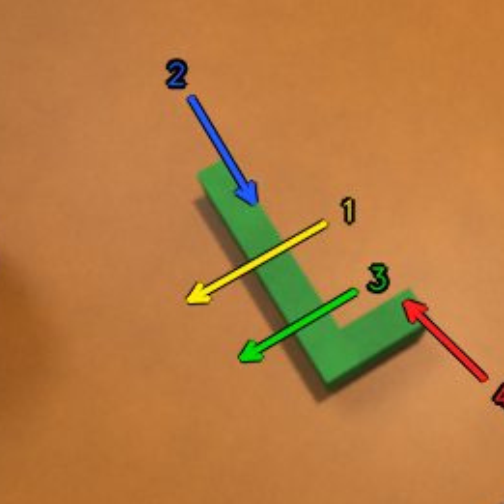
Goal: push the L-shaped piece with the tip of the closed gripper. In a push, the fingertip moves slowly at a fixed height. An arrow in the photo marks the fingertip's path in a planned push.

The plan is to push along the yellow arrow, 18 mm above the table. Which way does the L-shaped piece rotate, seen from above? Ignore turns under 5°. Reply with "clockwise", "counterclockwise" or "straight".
counterclockwise
